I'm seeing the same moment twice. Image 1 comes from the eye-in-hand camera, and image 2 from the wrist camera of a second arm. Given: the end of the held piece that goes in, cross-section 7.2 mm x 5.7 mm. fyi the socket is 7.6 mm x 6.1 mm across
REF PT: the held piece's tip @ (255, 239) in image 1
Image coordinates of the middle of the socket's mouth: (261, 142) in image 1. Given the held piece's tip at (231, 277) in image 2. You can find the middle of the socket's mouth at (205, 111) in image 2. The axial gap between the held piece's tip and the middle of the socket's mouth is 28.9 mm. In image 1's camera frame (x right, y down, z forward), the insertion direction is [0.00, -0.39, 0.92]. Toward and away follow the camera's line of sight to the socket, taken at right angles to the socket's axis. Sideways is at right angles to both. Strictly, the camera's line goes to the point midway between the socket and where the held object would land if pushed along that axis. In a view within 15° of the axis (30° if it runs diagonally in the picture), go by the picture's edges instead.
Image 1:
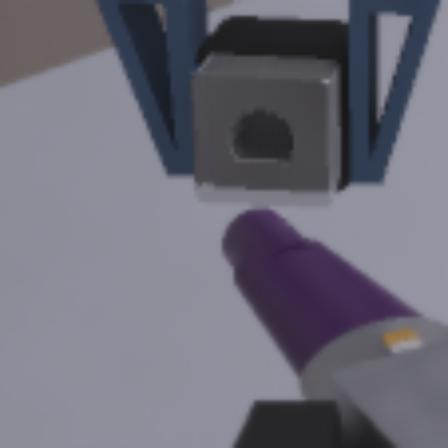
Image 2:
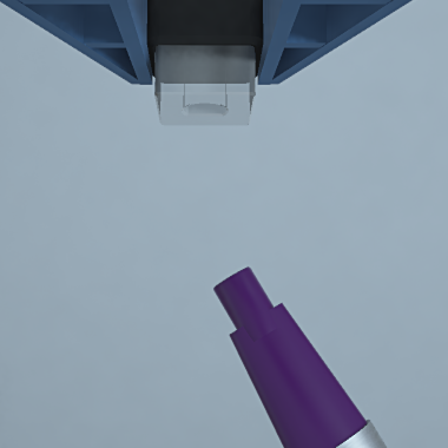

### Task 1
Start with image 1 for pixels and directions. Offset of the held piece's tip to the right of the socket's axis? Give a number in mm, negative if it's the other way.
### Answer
+4.2

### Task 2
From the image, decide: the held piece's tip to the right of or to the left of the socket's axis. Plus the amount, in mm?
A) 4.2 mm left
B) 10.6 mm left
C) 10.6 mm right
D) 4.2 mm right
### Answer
D

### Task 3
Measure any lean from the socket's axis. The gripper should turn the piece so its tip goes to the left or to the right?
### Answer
So the tip goes to the right.

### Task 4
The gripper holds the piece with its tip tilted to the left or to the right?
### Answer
The tip is tilted to the left.

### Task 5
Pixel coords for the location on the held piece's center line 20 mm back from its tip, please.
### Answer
(333, 317)

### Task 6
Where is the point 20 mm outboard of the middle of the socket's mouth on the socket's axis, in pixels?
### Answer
(229, 200)

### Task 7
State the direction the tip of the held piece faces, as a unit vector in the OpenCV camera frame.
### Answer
[-0.51, -0.36, 0.78]

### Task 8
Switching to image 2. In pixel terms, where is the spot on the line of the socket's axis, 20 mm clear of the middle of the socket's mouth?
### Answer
(205, 223)

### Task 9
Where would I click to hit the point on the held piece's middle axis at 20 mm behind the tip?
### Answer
(295, 386)

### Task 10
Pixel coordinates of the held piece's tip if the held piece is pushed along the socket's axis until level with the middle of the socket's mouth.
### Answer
(229, 112)

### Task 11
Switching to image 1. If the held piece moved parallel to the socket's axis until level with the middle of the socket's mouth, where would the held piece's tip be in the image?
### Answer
(297, 149)

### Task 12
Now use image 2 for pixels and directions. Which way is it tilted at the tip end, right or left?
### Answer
left
